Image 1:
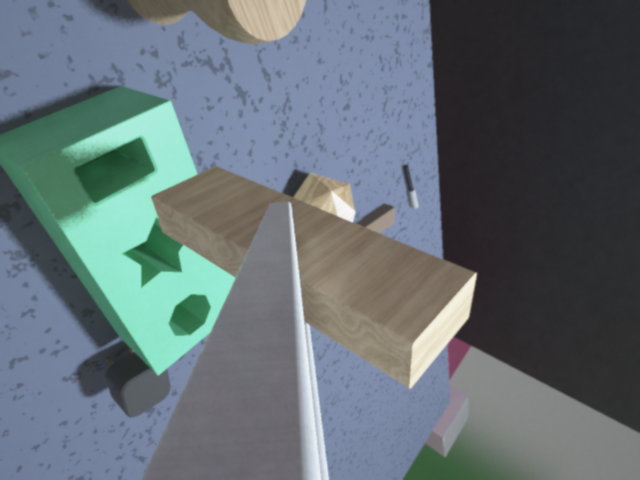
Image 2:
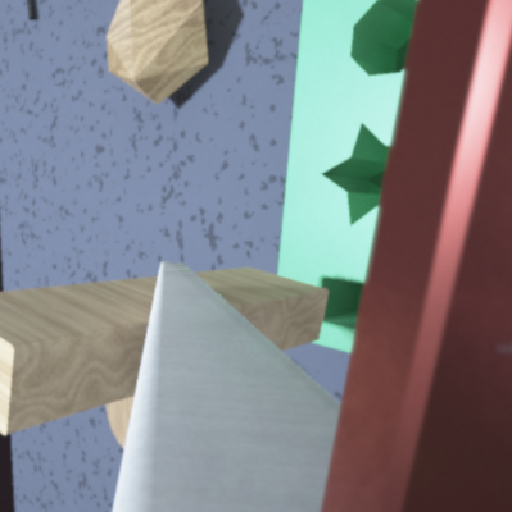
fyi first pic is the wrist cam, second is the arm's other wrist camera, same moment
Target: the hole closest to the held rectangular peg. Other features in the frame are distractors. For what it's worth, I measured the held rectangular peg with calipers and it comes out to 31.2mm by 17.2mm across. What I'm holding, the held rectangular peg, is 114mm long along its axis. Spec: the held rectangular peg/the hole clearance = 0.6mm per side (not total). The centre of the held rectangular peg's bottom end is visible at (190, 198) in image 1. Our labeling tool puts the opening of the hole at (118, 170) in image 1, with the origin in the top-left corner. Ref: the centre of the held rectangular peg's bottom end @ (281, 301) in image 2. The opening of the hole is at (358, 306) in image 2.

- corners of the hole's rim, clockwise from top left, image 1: (74, 169), (142, 136), (157, 171), (94, 205)
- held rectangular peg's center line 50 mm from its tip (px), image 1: (273, 241)
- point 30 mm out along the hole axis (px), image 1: (153, 189)
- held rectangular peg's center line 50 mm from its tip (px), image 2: (183, 320)
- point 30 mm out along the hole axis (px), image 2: (319, 316)
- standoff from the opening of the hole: 42.8 mm
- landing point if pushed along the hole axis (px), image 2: (339, 290)
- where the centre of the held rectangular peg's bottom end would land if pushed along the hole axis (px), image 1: (138, 171)
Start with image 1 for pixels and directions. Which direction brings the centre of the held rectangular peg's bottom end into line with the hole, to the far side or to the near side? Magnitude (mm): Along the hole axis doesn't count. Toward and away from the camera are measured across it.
near side, 8.4 mm
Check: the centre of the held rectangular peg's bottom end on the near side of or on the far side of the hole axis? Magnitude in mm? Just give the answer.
far side, 8.4 mm
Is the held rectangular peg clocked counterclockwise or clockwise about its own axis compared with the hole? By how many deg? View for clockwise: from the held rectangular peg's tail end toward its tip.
clockwise, 5°
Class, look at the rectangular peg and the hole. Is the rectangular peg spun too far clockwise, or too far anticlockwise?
clockwise
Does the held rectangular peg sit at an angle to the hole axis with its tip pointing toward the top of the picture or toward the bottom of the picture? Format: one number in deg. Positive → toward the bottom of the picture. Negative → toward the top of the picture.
0
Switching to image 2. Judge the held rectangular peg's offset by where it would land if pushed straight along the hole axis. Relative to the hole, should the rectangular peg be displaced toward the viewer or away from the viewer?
Toward the viewer
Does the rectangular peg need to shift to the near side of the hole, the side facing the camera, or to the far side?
near
